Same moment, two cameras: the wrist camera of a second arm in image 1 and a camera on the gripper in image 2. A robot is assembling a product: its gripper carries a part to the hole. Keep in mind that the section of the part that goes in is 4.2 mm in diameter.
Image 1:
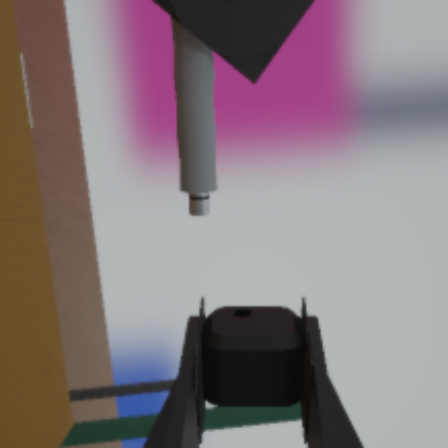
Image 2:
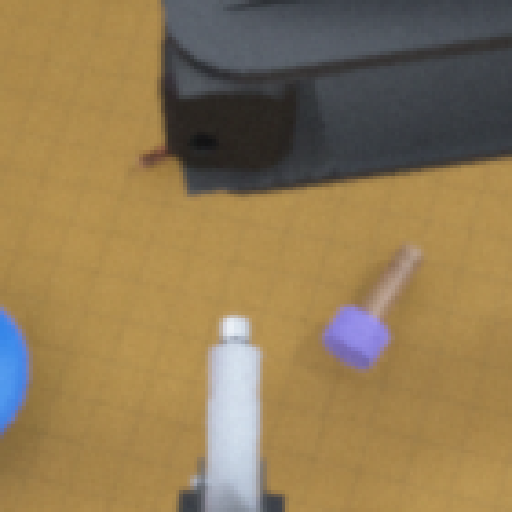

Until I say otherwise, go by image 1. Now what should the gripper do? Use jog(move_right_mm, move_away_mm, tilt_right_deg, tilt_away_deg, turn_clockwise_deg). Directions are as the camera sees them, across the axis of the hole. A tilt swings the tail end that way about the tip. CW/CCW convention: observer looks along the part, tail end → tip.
jog(8.9, 5.0, 0, 0, 0)
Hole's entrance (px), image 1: (242, 312)
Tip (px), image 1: (199, 213)
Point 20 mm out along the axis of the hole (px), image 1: (241, 230)
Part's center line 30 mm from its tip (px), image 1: (193, 53)
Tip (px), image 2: (236, 322)
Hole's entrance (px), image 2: (203, 143)
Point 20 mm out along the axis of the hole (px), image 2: (198, 263)
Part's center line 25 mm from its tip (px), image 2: (232, 482)
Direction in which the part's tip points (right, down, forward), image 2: [0.02, -0.96, 0.28]
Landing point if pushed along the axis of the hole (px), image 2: (239, 177)
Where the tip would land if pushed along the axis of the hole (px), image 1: (204, 323)
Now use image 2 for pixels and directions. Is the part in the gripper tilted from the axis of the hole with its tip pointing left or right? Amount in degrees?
0.0 degrees
